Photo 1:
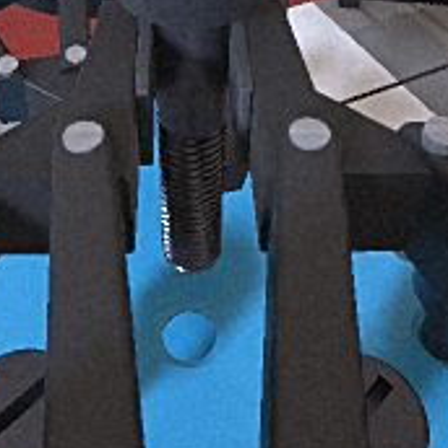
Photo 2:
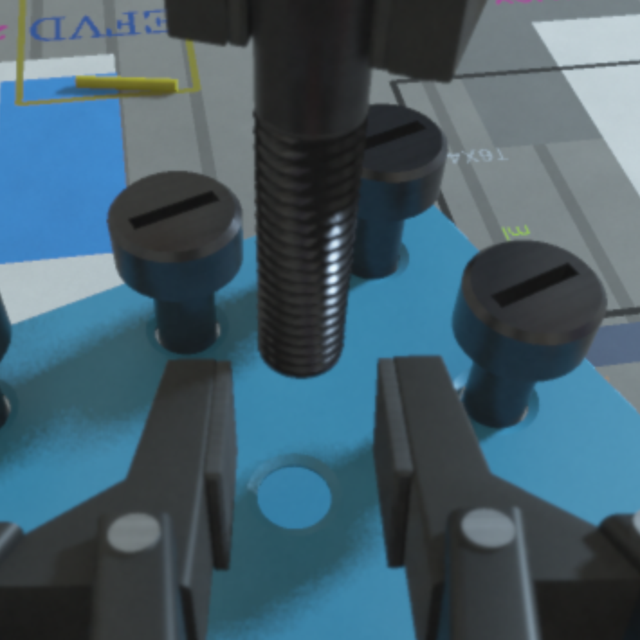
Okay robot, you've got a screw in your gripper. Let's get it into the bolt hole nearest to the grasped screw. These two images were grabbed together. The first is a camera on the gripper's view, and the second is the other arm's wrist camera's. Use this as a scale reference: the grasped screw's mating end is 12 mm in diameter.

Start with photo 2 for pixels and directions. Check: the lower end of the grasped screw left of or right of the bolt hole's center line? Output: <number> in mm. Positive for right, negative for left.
-0.2
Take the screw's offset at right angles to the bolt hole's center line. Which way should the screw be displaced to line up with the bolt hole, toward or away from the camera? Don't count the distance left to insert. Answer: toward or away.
toward
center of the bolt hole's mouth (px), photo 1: [189, 333]
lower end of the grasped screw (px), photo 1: [191, 248]
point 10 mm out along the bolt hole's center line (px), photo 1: [189, 310]
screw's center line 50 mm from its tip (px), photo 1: [191, 59]
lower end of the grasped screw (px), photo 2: [300, 347]
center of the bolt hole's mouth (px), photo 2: [294, 493]
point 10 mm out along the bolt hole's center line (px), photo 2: [296, 461]
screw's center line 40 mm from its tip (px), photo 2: [311, 90]
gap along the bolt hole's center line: 36.2 mm
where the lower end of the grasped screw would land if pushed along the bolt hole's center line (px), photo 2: [293, 483]
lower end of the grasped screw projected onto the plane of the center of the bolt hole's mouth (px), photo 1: [192, 340]
